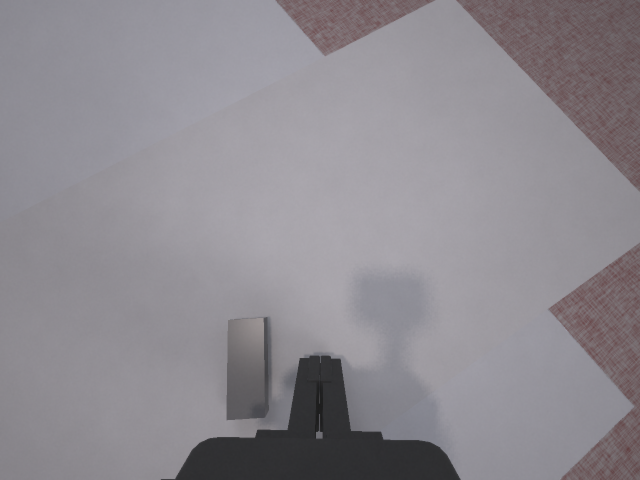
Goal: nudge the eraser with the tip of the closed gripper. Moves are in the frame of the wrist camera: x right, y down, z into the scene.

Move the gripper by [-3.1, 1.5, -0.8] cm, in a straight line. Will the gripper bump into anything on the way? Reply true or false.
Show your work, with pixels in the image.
Path of the gripper's tip: [319, 377] to [263, 411]
Height above the table: 0.7 cm to 1.1 cm
After 2.1 cm, a finger hits the eraser at [266, 414].
Answer: true
